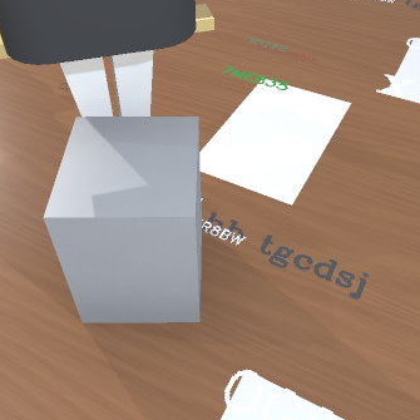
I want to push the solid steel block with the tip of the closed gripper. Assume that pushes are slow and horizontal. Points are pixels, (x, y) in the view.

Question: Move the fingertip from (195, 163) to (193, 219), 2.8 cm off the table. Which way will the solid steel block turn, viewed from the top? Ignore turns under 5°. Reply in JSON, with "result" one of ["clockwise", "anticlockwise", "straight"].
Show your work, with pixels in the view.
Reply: In the view, it goes mostly down.
The center of mass is at (139, 221). Projected to the push's height, it's at (141, 231).
The push's line passes right of the center of mass.
Pushing down, right of the center of mass, turns it clockwise.
Answer: {"result": "clockwise"}
